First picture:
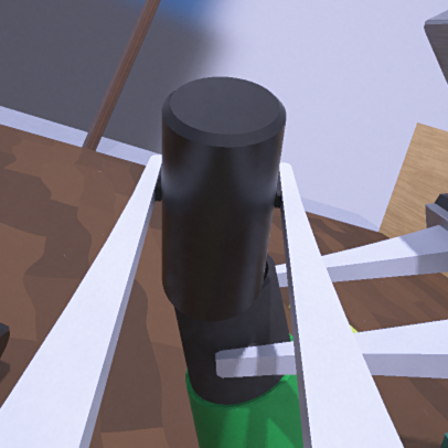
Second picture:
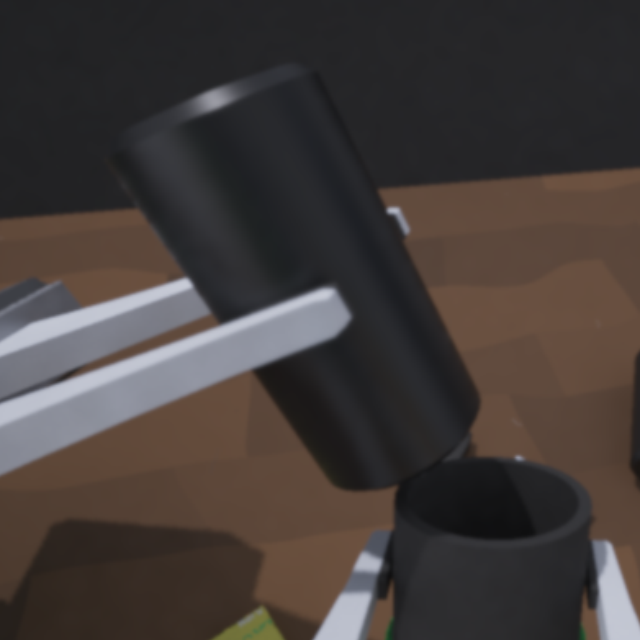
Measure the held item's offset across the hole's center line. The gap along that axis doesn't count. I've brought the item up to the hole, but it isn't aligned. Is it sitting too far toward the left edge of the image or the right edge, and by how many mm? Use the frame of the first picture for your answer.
The left edge, 3 mm

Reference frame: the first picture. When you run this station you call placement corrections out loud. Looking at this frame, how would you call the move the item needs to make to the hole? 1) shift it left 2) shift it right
2

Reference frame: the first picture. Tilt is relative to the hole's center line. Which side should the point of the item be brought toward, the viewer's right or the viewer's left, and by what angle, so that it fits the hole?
The viewer's right, 11°

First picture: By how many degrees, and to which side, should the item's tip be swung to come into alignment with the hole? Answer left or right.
11 degrees, right

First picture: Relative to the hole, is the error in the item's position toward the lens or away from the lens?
Toward the lens

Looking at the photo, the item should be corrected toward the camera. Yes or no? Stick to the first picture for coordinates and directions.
No

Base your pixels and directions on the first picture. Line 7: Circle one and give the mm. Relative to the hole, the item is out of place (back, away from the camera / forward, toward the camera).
Forward, toward the camera, 17 mm

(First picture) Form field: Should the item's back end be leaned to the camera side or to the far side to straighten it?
The back end should be leaned 27° to the far side.

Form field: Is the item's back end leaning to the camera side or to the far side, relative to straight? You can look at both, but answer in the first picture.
The back end leans 27° to the camera side.
